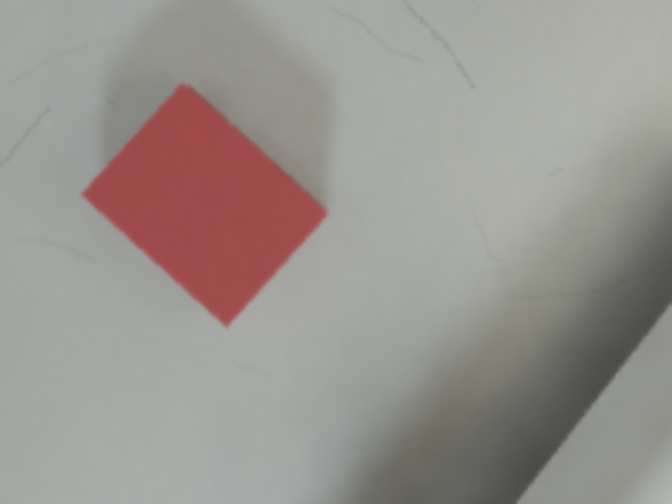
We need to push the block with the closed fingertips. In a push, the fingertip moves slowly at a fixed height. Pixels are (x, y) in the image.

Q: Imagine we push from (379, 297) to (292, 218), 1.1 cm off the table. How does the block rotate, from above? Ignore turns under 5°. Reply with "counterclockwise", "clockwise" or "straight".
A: counterclockwise
